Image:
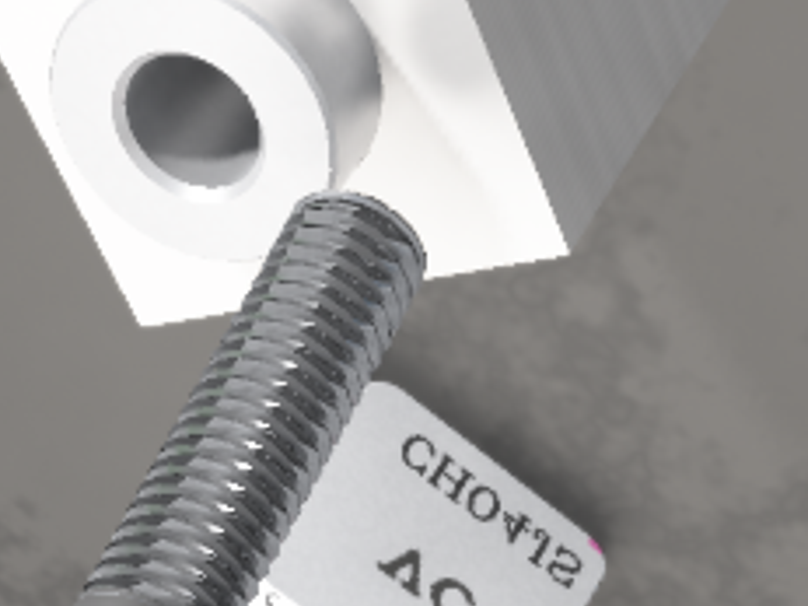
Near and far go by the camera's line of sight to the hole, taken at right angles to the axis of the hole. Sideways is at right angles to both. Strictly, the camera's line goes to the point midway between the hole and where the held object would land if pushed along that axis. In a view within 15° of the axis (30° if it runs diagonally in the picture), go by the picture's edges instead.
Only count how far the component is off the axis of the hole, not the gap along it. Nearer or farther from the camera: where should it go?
farther
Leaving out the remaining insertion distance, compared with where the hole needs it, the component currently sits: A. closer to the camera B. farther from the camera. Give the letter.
A
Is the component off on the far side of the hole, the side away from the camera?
No
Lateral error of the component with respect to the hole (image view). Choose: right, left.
Right
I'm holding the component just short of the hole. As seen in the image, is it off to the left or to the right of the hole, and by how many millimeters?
To the right, 14 mm
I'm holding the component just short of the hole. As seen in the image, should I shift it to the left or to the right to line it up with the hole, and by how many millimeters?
To the left, 14 mm
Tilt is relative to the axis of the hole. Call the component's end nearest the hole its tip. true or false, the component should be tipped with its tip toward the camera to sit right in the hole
false
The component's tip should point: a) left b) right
b
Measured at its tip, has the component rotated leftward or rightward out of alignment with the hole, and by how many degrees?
Leftward, 6.1°
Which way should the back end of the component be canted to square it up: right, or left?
It should be canted left.
